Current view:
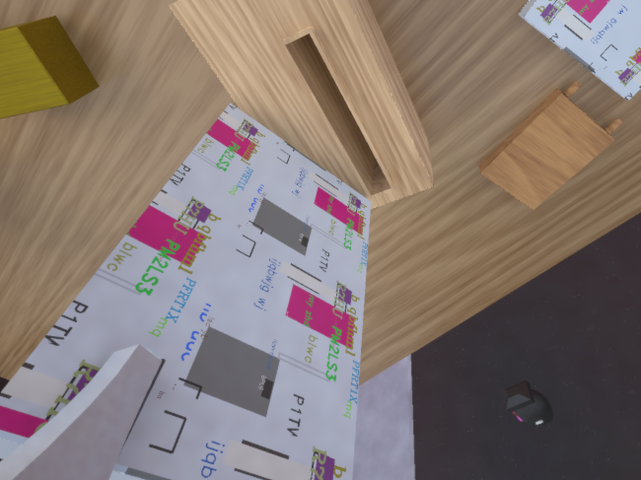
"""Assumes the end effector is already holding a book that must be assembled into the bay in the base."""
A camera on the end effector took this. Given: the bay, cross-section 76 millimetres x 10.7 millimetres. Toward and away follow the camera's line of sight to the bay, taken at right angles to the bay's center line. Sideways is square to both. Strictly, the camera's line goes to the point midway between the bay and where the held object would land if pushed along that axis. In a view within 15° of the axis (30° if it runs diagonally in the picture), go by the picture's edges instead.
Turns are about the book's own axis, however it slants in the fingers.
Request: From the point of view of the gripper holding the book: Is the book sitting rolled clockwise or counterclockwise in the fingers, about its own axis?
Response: counterclockwise
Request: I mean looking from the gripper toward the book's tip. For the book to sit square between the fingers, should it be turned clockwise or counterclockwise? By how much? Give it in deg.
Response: clockwise, 24 deg
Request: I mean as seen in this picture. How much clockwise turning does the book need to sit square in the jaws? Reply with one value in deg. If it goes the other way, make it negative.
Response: 24
